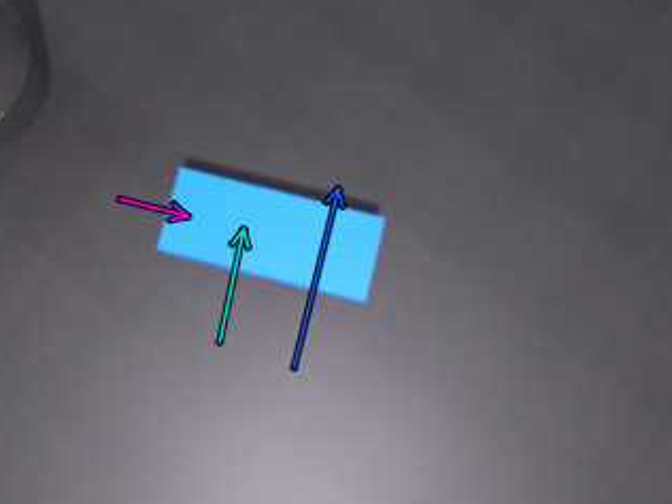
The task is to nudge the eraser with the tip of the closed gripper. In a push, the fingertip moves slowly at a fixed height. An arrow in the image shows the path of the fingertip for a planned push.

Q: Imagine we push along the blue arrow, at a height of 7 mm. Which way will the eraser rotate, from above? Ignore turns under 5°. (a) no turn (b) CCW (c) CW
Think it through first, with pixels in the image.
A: The push goes from [293, 368] to [338, 188].
In the image, it goes mostly up.
The center of mass is at [272, 236].
The push's line passes right of the center of mass.
Pushing up, right of the center of mass, turns it counterclockwise.
Answer: b
